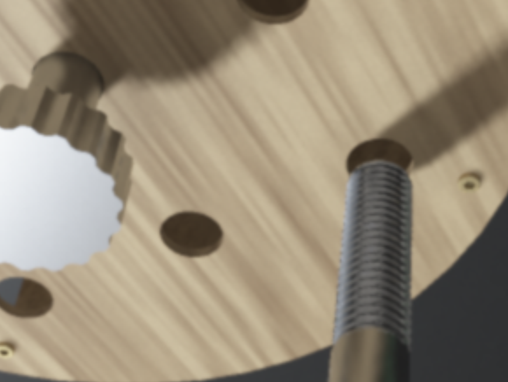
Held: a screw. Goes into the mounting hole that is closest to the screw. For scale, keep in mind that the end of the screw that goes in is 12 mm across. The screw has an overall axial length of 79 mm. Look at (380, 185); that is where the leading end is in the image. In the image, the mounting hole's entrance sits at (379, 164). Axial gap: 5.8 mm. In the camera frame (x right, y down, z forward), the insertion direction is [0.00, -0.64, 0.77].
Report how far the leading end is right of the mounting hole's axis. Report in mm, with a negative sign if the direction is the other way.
0.0
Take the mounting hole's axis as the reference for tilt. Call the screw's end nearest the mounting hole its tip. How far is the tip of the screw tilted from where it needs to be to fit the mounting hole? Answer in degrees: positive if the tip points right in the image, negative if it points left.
+3°
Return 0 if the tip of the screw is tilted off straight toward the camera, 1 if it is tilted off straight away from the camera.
1
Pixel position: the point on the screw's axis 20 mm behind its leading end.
(375, 260)
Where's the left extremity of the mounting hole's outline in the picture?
(345, 165)
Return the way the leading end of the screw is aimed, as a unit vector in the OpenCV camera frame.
[0.05, -0.59, 0.80]
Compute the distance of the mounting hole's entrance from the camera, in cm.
19.7 cm
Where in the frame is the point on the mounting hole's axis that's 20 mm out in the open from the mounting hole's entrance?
(381, 241)
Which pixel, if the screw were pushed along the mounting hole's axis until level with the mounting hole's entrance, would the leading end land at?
(379, 164)
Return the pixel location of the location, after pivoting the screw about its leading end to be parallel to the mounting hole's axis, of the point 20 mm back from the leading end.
(381, 265)
